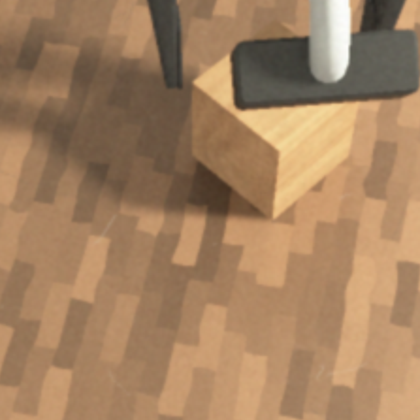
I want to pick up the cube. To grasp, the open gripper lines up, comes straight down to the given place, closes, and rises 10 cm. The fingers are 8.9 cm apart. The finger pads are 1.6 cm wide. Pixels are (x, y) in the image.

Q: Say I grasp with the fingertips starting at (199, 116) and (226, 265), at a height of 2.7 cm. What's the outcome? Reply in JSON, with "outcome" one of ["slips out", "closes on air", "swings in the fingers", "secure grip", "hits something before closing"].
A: {"outcome": "hits something before closing"}
